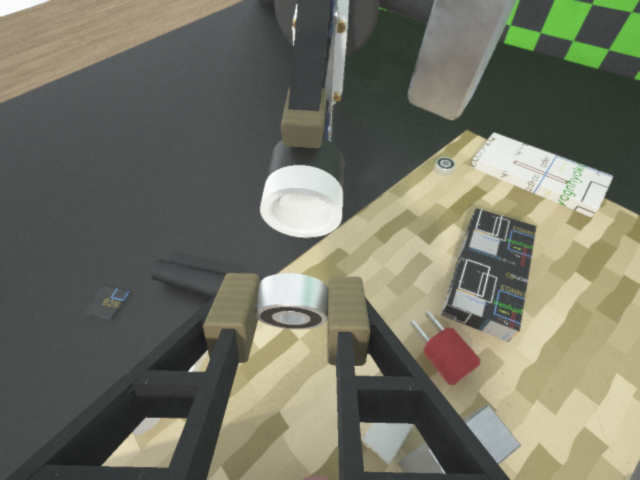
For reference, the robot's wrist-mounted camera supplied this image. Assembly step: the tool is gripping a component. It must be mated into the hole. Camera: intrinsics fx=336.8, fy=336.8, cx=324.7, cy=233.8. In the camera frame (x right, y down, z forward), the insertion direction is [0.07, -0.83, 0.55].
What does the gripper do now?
Shift the component 0.8 mm left and 3.9 mm farther from the camera. Then slide it straight in.
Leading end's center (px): (294, 289)
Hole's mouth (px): (301, 215)
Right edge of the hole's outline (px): (330, 219)
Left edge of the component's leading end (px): (259, 286)
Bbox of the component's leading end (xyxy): [259, 273, 328, 302]
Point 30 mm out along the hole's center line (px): (289, 301)
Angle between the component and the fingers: 28 degrees
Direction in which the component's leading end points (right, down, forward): [0.04, -0.83, 0.55]
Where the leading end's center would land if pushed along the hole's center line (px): (304, 208)
